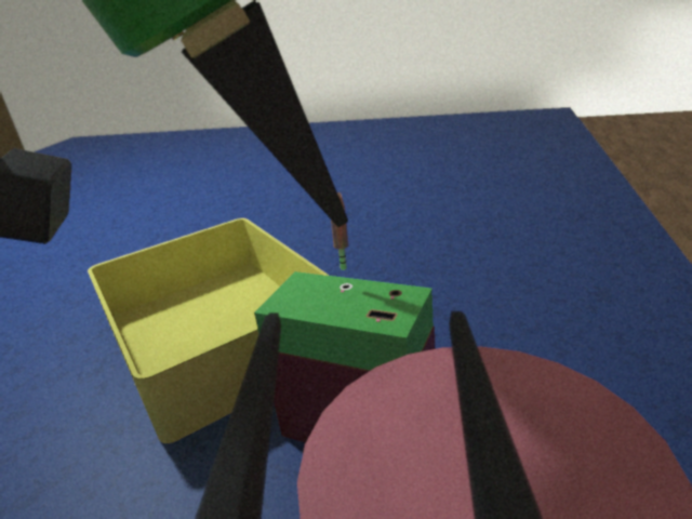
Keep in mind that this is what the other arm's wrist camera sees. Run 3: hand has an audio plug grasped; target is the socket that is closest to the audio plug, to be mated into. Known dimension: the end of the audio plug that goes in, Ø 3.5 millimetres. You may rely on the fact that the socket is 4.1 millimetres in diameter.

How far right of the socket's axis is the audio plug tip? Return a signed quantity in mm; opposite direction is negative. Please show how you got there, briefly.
Leading end at (343, 268), socket at (346, 286)
Gap along the axis ≈ 11.0 mm
Pushed straight in, it lands at (346, 286)
Its miss has a component of 0.0 px right
Scale that way ≈ 1.87 px/mm
Offset = 0.0 / 1.87 = 0.0 mm
Final answer: 0.0
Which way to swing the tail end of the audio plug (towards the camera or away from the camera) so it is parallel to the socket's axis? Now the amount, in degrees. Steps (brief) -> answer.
If it were straight, the audio plug would be seen about 61° from end-on
It's seen about 59° from end-on
Its tail end leans 61 - 59 = 2° towards the camera, so its leading end points away from the camera
Final answer: 2° away
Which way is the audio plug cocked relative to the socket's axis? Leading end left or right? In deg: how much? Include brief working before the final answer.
Leading end at (343, 268)
20 mm back along its center line: (340, 235)
If it were straight, that would be at (339, 234)
The difference has a component of 0.8 px right
At about 1.97 px/mm, that's 0.8 / 1.97 = 0.4 mm
Its tail end leans asin(0.4 / 20) = 1° that way, so its leading end points left
Final answer: 1° left
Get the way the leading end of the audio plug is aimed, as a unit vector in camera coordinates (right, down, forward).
[0.08, 0.86, 0.50]
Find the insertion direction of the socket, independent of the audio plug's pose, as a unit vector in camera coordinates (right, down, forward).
[0.11, 0.88, 0.46]
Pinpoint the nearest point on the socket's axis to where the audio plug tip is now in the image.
(343, 268)
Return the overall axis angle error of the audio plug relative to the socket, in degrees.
3
